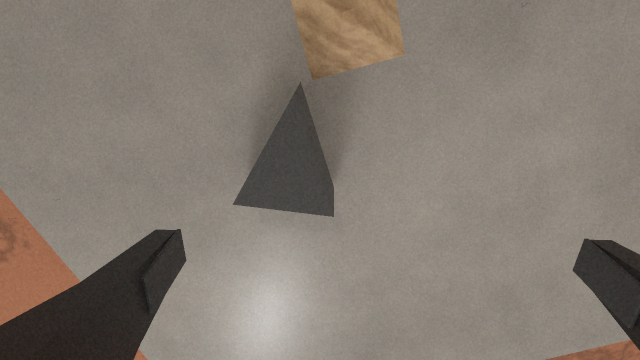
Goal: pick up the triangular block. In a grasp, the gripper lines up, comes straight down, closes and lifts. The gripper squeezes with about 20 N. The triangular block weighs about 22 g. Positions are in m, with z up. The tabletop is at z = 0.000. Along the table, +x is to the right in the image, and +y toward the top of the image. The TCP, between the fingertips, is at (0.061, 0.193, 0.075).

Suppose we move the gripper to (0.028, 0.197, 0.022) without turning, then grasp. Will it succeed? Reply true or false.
true
